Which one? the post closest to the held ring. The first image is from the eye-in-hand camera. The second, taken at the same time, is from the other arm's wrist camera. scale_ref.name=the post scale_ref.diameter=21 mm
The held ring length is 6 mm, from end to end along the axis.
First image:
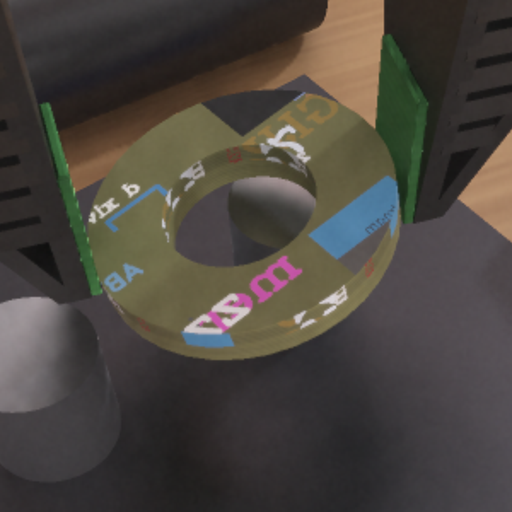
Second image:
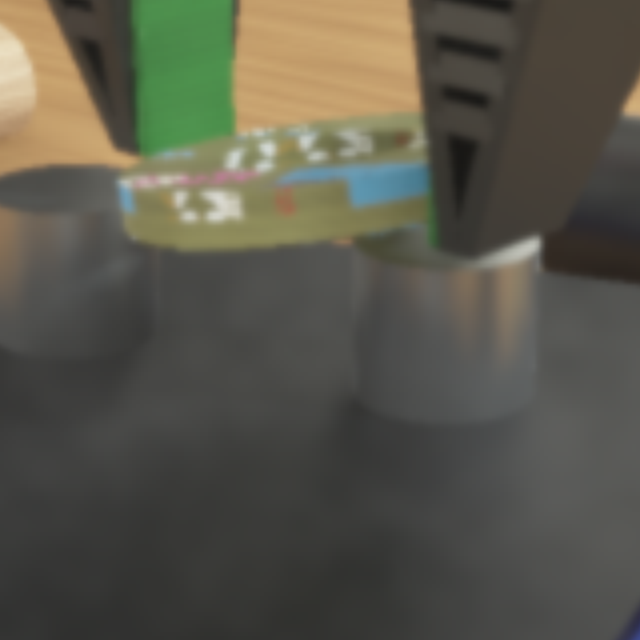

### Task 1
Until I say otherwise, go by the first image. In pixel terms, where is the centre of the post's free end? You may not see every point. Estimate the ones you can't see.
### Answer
(294, 200)
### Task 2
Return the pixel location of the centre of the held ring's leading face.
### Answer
(248, 234)
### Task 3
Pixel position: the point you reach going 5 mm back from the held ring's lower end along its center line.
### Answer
(240, 209)
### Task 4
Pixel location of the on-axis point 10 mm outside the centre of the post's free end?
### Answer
(292, 146)
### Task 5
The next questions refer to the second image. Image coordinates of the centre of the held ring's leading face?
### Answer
(326, 203)
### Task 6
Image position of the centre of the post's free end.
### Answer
(445, 239)
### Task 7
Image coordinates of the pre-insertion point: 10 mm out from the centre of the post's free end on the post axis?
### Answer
(447, 153)
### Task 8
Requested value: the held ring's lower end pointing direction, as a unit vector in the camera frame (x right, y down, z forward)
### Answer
[0.13, 0.95, 0.27]
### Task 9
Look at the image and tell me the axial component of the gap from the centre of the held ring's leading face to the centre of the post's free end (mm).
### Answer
4 mm
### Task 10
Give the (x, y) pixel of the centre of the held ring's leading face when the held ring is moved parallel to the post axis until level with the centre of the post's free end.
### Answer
(326, 238)
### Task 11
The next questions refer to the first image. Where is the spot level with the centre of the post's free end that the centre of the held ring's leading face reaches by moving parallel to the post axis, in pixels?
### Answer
(250, 255)
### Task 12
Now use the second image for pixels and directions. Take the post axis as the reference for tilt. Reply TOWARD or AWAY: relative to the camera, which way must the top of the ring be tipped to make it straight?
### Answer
TOWARD
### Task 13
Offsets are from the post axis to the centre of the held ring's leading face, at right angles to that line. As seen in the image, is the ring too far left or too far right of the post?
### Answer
Too far left
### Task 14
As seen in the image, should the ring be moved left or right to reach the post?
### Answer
Right
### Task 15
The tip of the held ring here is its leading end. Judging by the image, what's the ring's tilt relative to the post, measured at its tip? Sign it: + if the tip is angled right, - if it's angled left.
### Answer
8°
